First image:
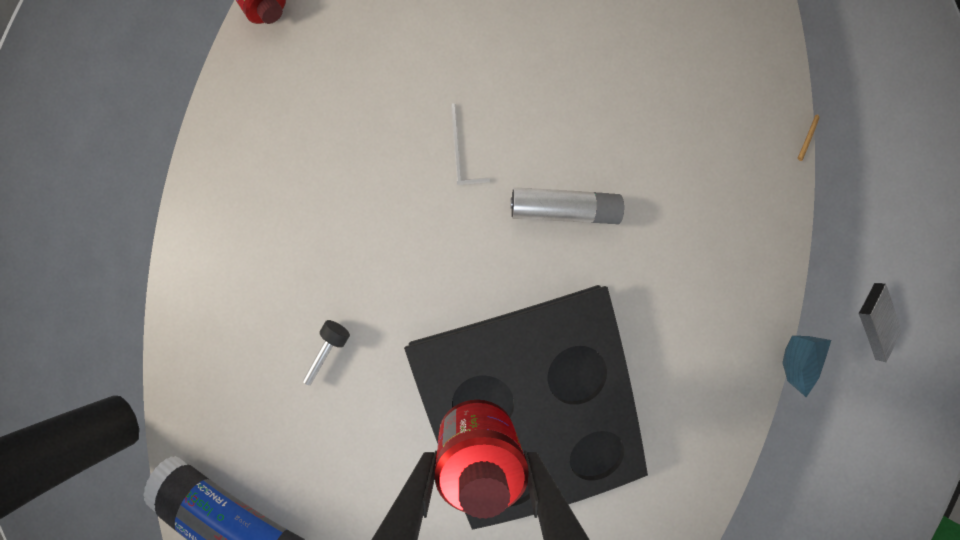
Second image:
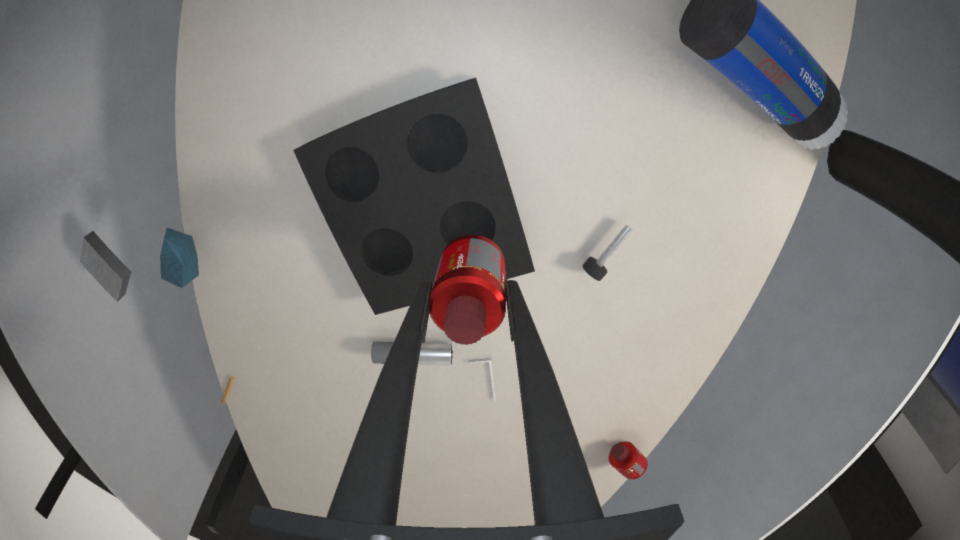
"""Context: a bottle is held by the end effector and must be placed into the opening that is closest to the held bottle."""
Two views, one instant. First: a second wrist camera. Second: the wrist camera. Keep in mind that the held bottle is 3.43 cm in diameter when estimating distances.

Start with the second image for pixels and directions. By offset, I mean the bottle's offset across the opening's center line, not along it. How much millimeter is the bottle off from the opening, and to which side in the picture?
3.5 mm to the right
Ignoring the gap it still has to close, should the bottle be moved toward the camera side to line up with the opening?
Yes
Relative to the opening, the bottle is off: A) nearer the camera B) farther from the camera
B
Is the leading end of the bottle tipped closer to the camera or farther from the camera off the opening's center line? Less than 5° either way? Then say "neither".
neither
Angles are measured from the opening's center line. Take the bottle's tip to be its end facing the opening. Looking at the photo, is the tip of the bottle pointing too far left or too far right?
It's pointing too far right.
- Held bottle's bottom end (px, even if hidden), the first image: (476, 432)
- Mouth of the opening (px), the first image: (483, 404)
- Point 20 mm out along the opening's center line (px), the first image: (483, 418)
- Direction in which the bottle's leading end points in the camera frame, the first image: [-0.06, 0.00, 1.00]
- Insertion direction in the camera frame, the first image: [0.00, 0.00, 1.00]
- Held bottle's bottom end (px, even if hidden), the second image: (472, 262)
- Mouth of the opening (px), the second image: (467, 227)
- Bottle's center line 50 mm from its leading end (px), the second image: (465, 319)
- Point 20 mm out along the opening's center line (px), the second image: (467, 241)
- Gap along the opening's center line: 42.1 mm
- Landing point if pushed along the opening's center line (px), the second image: (473, 230)
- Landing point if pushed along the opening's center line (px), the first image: (477, 401)
